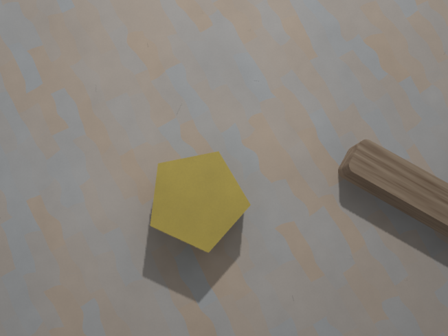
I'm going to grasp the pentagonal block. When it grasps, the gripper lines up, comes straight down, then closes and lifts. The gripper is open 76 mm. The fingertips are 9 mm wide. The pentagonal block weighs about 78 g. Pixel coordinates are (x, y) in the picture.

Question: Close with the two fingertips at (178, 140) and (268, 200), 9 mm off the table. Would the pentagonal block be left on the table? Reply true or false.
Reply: true
